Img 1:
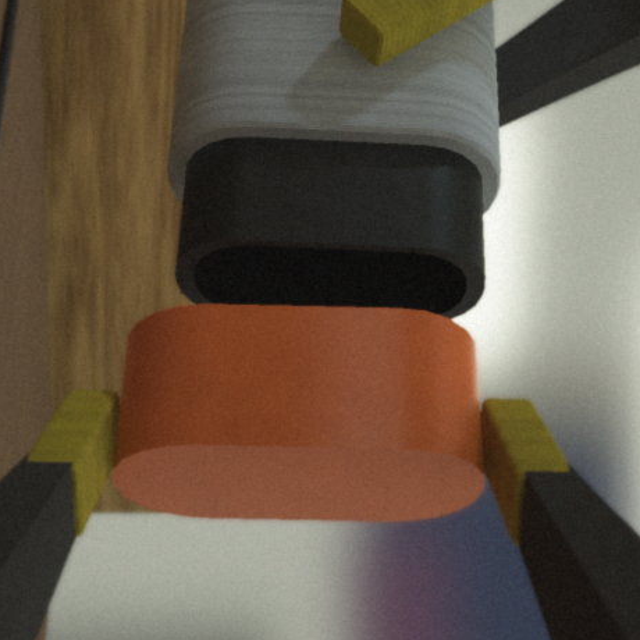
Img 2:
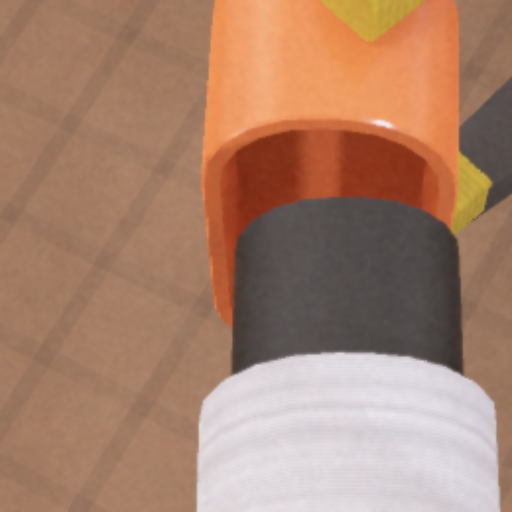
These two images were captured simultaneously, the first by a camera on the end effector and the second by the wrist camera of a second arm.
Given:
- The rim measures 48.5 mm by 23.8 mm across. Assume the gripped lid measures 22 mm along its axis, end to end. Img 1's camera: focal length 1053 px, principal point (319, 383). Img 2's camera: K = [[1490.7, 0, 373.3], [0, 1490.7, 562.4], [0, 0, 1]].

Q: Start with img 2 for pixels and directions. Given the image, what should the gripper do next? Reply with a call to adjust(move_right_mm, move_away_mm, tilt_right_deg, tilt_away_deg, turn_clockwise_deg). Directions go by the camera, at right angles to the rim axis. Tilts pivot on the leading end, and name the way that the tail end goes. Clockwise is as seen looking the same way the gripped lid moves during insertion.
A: adjust(1.9, -3.9, -2, 1, 0)
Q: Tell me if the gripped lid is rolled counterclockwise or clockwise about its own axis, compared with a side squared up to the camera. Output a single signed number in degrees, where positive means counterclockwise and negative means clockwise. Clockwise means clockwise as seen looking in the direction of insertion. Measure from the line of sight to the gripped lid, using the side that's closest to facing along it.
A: 0.0
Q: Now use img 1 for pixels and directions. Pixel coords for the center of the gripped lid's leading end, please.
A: (302, 353)
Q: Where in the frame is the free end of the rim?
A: (330, 285)
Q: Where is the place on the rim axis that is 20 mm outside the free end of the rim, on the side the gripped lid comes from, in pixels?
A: (326, 401)
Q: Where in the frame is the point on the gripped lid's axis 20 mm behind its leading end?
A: (299, 474)
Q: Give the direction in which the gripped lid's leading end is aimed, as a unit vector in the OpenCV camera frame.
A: [0.01, -0.89, 0.46]
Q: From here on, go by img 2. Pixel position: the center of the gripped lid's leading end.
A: (327, 253)
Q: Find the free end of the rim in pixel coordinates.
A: (344, 320)
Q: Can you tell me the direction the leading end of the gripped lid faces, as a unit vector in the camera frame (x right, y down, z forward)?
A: [-0.02, 0.94, -0.33]
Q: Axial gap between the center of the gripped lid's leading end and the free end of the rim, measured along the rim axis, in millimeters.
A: 11 mm
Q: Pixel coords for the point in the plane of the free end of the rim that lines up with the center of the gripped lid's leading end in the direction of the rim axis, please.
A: (327, 337)
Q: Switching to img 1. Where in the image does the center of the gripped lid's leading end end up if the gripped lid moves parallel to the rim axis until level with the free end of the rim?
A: (304, 290)
